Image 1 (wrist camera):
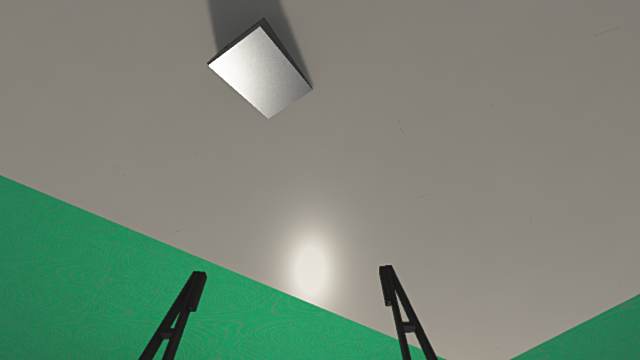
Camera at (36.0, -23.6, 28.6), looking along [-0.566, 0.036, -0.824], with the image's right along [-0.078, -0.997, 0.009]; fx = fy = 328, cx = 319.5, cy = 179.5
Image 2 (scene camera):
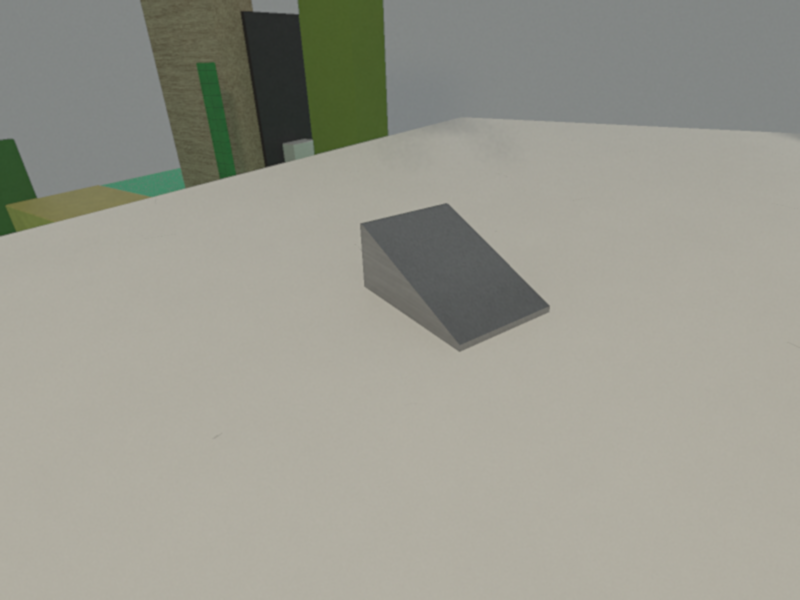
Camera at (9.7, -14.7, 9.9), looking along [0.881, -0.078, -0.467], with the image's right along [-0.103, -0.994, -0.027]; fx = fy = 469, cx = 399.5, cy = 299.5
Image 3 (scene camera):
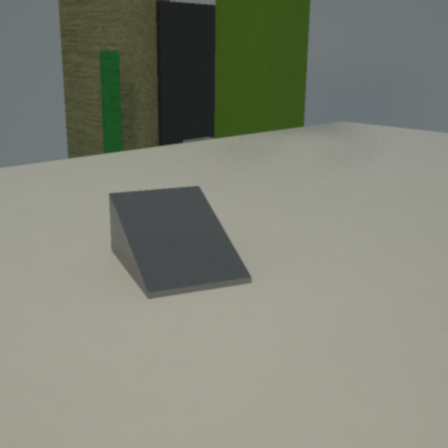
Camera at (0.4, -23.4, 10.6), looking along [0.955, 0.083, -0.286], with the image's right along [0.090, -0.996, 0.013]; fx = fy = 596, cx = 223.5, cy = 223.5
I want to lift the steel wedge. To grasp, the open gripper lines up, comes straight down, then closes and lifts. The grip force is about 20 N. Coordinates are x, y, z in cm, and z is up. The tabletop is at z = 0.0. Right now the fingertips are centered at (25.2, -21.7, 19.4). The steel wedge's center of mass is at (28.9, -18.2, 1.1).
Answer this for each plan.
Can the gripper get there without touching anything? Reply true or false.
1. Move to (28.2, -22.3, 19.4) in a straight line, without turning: true
